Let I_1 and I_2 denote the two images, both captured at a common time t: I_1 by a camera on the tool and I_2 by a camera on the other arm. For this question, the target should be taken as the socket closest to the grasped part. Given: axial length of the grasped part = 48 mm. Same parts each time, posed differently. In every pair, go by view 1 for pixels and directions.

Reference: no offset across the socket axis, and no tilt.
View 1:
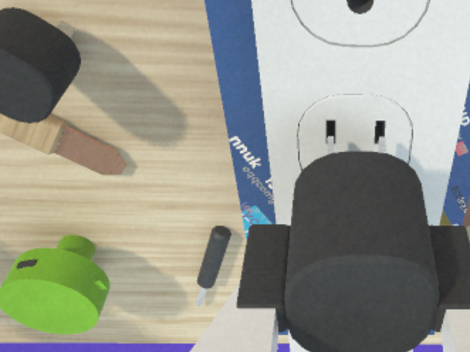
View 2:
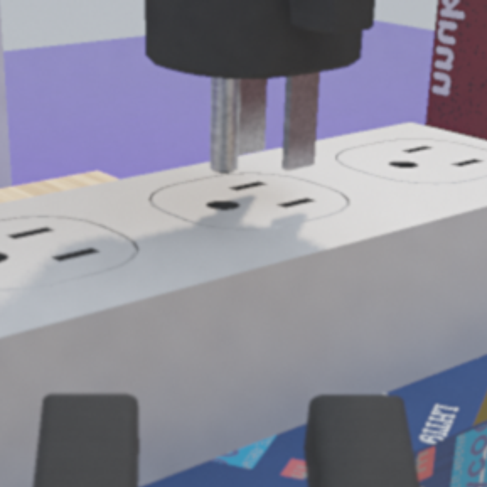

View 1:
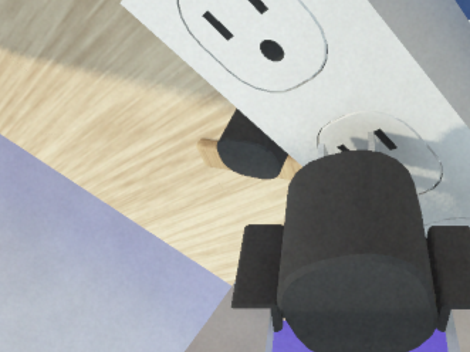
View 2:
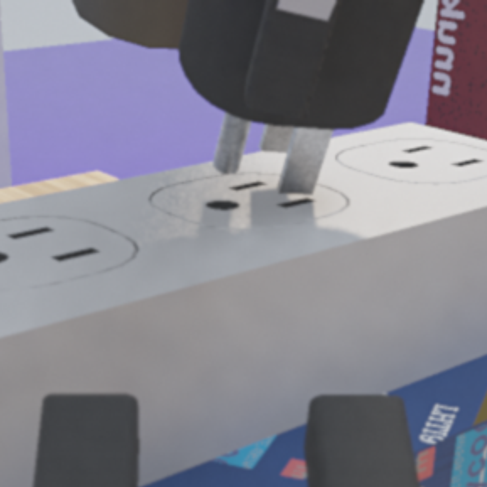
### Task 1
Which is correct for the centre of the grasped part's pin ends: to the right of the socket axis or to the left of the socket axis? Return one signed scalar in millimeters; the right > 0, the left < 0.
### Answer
-5.8
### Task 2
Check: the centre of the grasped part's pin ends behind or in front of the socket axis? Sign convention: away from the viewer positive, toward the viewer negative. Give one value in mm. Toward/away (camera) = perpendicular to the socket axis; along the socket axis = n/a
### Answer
-0.1
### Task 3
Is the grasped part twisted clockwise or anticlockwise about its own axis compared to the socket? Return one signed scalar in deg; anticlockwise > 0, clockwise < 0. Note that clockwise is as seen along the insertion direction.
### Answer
-25
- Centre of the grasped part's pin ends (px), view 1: (354, 162)
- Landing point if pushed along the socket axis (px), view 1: (358, 152)

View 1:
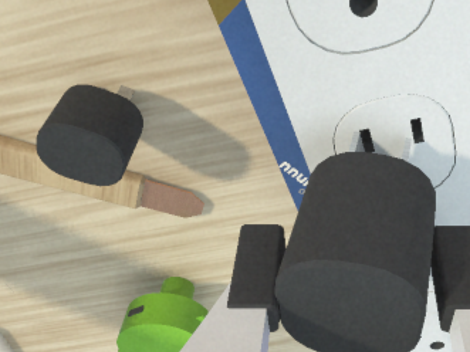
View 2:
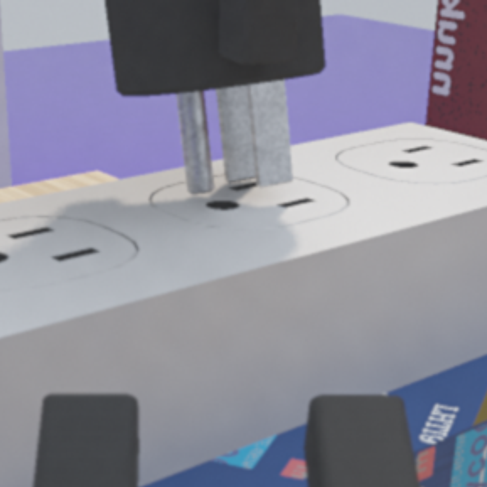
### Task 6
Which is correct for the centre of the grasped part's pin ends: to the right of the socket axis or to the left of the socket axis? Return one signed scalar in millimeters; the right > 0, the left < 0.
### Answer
-4.0
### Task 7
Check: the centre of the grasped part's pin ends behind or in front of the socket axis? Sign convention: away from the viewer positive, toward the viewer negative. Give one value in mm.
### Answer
0.8
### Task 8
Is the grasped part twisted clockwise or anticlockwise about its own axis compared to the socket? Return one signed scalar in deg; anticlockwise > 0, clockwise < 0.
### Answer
-15
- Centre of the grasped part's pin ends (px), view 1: (380, 159)
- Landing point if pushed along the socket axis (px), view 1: (380, 156)

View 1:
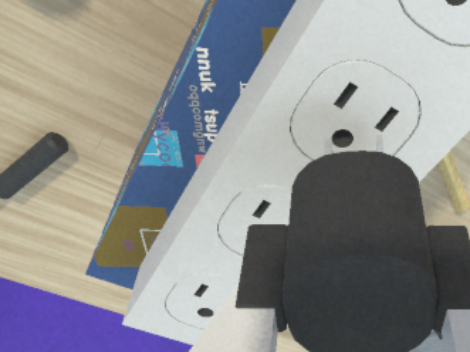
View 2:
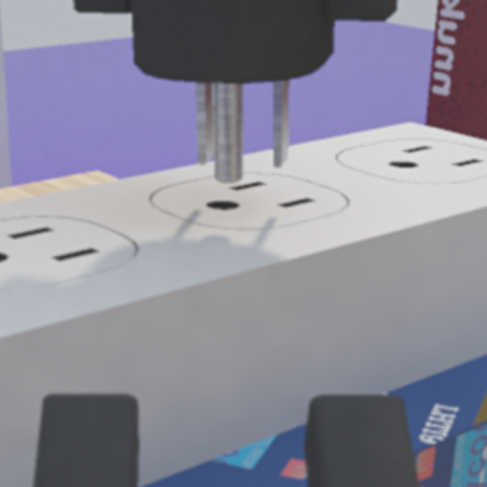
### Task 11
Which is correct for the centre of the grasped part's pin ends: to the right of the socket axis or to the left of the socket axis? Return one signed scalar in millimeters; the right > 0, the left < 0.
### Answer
-1.0
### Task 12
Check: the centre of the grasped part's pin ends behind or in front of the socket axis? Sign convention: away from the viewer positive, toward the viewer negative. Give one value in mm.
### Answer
7.5
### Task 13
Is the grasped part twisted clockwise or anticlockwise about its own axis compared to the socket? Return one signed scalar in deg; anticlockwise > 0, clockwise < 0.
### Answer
37
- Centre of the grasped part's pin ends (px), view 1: (354, 162)
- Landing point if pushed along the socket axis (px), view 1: (353, 146)

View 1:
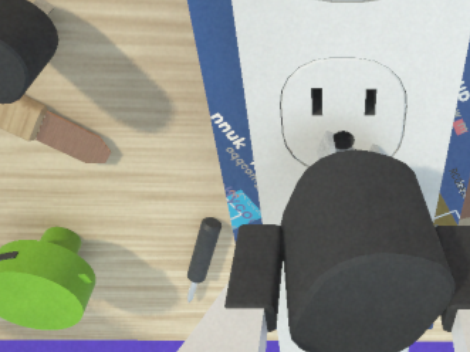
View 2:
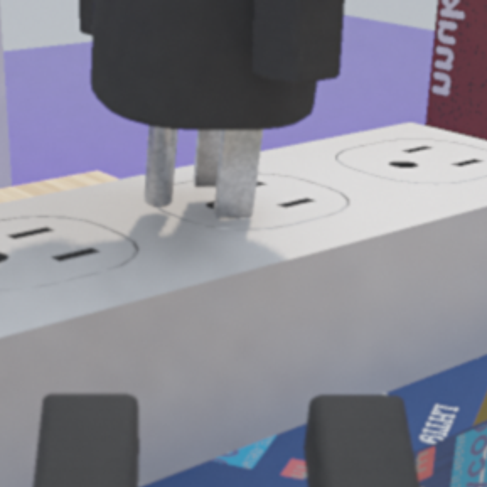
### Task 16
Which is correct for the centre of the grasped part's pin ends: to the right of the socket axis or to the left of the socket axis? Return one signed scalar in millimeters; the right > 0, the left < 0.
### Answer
-1.1
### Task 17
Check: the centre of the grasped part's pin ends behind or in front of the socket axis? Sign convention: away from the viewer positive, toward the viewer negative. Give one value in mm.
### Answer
11.8
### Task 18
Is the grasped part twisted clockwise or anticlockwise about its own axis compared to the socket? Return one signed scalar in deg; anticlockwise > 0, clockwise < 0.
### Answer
-23
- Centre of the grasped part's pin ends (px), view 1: (339, 162)
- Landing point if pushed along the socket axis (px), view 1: (339, 159)
